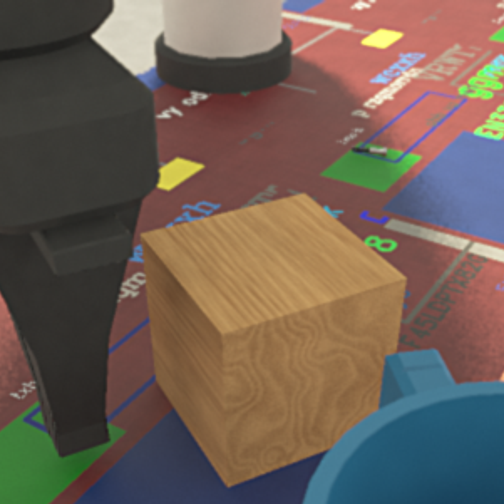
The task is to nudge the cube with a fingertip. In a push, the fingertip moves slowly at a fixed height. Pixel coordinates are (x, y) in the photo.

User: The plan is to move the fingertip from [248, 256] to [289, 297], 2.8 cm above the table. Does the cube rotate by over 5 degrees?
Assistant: Yes.
